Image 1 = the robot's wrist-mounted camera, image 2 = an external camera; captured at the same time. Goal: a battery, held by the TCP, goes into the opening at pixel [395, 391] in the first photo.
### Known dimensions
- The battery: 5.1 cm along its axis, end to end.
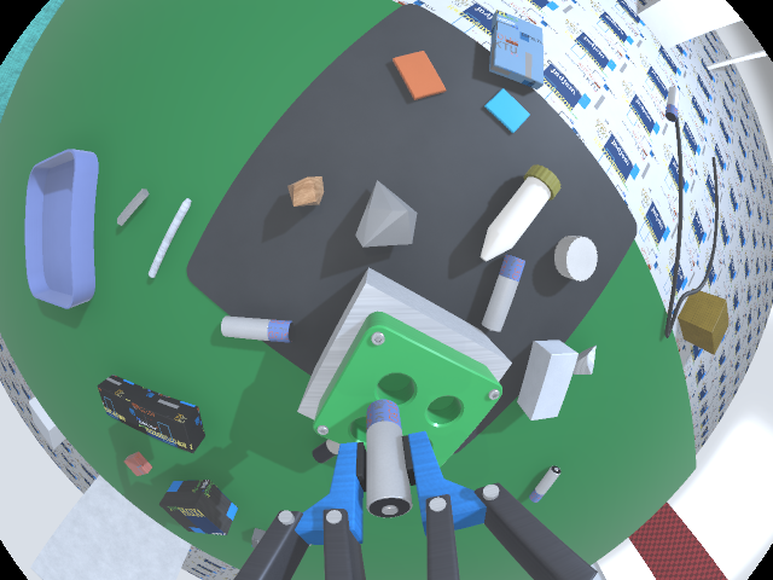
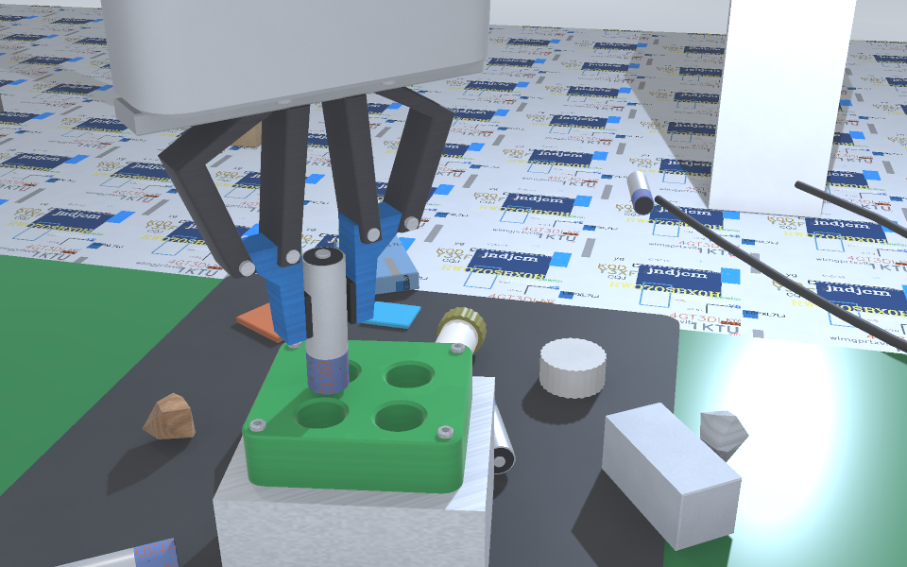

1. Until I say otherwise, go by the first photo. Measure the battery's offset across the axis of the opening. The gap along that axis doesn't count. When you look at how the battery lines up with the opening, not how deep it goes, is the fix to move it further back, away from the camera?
No
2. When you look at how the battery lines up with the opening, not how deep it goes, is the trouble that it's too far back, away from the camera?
Yes
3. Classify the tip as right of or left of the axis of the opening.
Left
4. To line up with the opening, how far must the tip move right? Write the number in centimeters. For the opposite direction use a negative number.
+0.63
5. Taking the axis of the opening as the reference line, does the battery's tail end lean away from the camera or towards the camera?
Away
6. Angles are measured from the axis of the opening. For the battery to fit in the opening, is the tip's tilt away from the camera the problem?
No
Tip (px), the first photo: (382, 411)
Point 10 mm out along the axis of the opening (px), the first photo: (397, 404)
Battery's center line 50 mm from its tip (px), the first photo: (389, 508)
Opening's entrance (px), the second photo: (335, 371)
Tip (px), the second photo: (328, 383)
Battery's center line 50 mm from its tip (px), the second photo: (323, 255)
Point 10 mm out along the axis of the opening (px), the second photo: (333, 347)
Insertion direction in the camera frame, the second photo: [0.01, 0.90, 0.44]
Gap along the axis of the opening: 0.18 cm
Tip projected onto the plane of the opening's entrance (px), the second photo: (328, 388)
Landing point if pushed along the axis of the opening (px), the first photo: (382, 408)
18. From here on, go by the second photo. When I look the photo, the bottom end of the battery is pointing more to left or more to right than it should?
left
